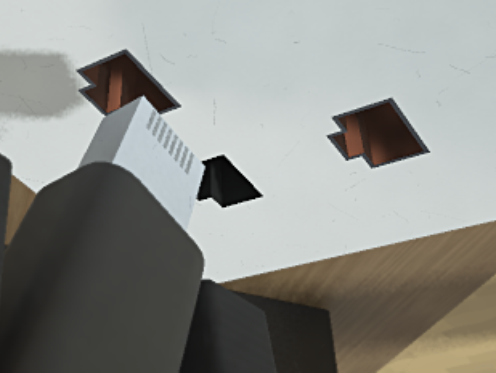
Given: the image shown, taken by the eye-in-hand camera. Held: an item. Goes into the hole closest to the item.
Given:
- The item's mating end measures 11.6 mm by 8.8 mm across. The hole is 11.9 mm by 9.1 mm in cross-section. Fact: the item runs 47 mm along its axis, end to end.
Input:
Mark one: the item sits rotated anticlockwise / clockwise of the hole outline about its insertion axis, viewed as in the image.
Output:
anticlockwise
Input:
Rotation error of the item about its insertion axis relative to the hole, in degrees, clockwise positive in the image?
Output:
-9
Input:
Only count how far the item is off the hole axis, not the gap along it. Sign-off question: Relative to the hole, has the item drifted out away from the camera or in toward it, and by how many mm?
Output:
In toward the camera, 2.5 mm
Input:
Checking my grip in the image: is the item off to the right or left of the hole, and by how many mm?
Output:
Right, 3.5 mm
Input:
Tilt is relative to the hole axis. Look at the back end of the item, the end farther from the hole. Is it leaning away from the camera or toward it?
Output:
Toward it
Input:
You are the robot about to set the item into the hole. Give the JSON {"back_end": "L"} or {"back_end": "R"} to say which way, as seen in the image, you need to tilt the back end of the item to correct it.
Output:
{"back_end": "R"}
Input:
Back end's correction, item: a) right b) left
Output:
a
